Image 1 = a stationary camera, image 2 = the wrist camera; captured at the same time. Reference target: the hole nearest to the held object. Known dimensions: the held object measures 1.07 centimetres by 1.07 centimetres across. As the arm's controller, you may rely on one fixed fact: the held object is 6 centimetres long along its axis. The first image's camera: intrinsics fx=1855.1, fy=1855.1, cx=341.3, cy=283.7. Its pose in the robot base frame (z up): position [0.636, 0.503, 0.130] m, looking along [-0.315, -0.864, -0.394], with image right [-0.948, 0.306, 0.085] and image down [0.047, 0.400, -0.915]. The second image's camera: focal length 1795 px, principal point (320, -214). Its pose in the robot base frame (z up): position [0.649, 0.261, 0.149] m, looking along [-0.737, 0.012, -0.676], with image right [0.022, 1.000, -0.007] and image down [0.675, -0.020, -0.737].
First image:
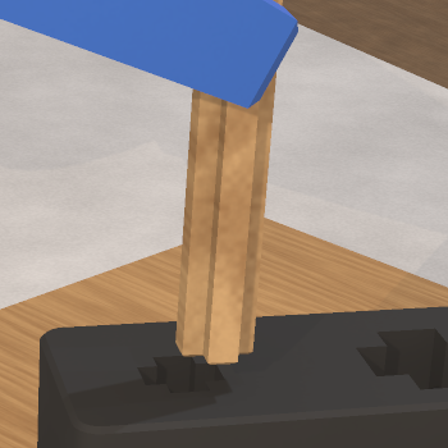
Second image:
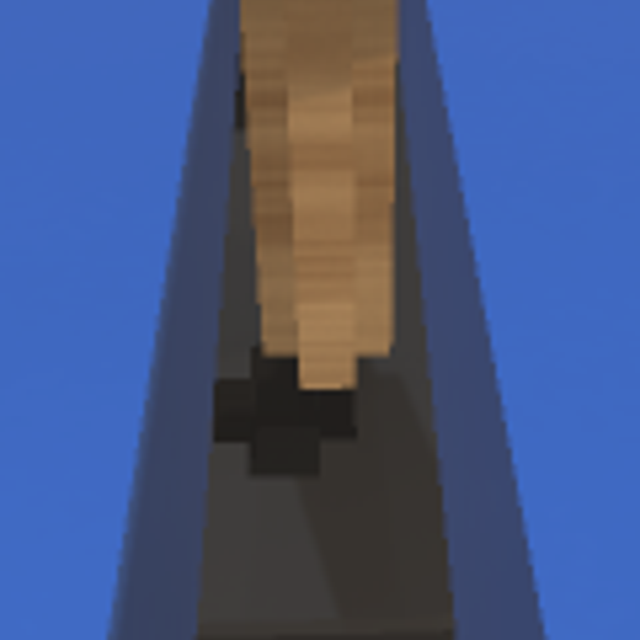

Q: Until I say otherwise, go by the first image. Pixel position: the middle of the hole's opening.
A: (181, 373)

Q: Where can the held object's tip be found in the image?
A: (213, 350)

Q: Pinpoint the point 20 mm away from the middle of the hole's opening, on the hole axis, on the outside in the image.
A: (188, 251)

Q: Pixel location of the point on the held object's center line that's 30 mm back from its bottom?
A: (228, 159)

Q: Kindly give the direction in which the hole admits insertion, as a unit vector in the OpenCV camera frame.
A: [-0.09, 0.92, 0.39]

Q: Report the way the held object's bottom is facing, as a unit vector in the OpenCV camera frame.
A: [-0.10, 0.92, 0.38]

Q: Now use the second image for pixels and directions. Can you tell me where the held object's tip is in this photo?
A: (326, 333)

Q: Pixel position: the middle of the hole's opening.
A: (284, 408)

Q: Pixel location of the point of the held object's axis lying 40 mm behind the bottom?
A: (319, 27)

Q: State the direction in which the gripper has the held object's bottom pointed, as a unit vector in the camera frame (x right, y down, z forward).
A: [0.02, 0.75, 0.67]

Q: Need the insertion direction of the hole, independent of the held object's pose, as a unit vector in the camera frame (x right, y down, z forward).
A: [0.01, 0.74, 0.68]

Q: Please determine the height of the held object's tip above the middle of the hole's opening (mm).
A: 5.5 mm

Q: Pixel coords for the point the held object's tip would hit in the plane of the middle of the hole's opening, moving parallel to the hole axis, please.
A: (327, 367)

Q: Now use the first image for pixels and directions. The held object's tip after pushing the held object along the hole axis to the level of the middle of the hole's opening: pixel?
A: (211, 383)

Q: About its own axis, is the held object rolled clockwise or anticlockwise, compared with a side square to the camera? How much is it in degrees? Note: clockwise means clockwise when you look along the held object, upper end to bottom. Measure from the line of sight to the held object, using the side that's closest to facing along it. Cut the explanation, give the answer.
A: anticlockwise, 15.5°

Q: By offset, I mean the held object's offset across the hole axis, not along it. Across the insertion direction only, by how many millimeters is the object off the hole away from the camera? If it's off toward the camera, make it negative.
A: -2.6 mm

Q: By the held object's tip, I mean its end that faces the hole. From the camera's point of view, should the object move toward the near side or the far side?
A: Toward the far side.

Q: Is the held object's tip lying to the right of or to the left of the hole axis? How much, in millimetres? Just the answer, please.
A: right, 4.7 mm

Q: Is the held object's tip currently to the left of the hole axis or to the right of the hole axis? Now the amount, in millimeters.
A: right, 4.7 mm

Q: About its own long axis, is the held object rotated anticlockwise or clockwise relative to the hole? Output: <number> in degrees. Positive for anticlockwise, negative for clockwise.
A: -0.7

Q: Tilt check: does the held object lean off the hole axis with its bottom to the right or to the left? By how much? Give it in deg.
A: left, 0.6°

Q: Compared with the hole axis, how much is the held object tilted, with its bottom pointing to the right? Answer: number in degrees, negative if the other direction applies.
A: -0.6

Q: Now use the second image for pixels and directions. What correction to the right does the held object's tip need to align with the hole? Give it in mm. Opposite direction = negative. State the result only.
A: -3.8
